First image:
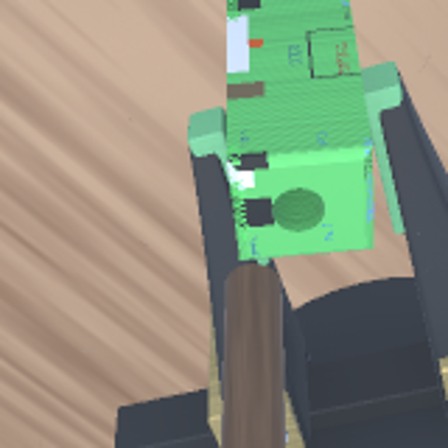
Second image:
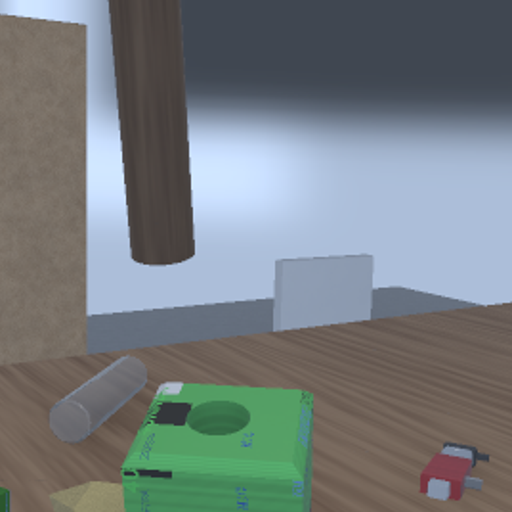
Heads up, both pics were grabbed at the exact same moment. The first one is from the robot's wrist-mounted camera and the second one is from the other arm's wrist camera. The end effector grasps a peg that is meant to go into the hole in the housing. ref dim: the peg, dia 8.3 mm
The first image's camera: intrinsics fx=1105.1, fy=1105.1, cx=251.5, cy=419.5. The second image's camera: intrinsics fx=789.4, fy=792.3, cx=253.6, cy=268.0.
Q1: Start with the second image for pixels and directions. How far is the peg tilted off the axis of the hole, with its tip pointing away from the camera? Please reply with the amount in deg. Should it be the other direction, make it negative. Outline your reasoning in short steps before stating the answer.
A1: If it were straight, the peg would be seen about 70° from end-on
It's seen about 70° from end-on
Its back end leans 70 - 70 = 0°
Final answer: 0
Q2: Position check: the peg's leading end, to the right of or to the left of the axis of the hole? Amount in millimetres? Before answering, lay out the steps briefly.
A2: Tip at (163, 253), hole at (218, 417)
Gap along the axis ≈ 21.8 mm
Pushed straight in, it lands at (171, 400)
Its miss has a component of 46.3 px to the left
Scale that way ≈ 7.32 px/mm
Offset = 46.3 / 7.32 = 6.3 mm
Final answer: 6.3 mm left
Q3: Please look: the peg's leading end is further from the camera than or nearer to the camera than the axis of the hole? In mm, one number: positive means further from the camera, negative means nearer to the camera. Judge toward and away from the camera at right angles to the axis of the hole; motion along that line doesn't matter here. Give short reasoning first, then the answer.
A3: The second image: tip at (163, 253), hole at (218, 417)
The first image: tip at (253, 285), hole at (298, 210)
Let g be the gap along the axis, d the offset away from the second image's camera, and s the offset to the right in the second image
s ≈ -6.3 mm
In the second image it looks 21.0 mm out along the axis: 0.85 g + 0.53 d + 0.02 s = 21.0
In the first image it looks 10.2 mm out along the axis: 0.6 g - 0.78 d - 0.18 s = 10.2
Solving: g = 21.7 mm, d = 5.1 mm
Final answer: 5.1
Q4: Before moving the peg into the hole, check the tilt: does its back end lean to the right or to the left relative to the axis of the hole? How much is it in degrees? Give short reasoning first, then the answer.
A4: Tip at (163, 253)
30 mm back along its center line: (145, 10)
If it were straight, that would be at (149, 10)
The difference has a component of 4.3 px to the left
At about 8.7 px/mm, that's 4.3 / 8.7 = 0.5 mm
Its back end leans asin(0.5 / 30) = 1° that way, so its tip points to the right
Final answer: 1° left
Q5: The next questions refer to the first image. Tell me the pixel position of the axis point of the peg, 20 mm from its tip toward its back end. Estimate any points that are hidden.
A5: (253, 383)
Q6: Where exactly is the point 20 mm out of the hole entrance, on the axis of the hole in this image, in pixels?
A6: (304, 292)
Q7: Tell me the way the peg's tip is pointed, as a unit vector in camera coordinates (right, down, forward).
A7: [0.00, -0.74, 0.67]
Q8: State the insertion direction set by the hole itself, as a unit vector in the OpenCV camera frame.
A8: [-0.02, -0.74, 0.67]
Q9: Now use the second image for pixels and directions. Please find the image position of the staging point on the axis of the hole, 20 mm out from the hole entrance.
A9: (214, 279)
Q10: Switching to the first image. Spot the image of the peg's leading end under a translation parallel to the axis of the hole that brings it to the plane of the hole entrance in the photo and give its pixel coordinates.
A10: (251, 196)
